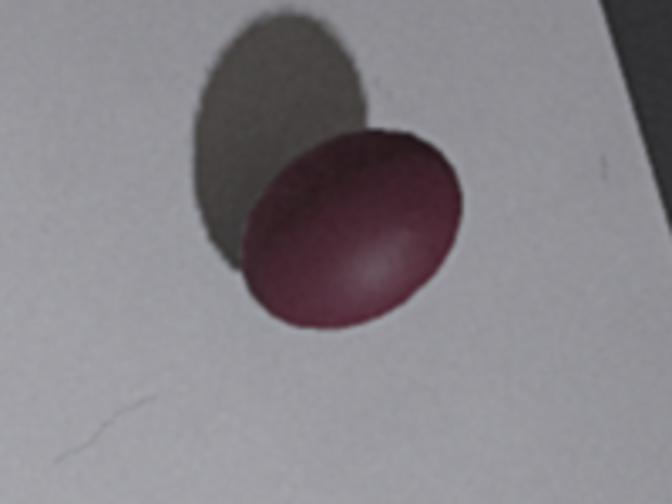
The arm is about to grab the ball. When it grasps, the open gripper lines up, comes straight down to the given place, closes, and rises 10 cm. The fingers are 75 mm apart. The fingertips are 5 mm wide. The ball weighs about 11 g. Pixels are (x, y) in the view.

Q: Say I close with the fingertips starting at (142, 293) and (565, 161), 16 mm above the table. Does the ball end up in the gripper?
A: Yes.
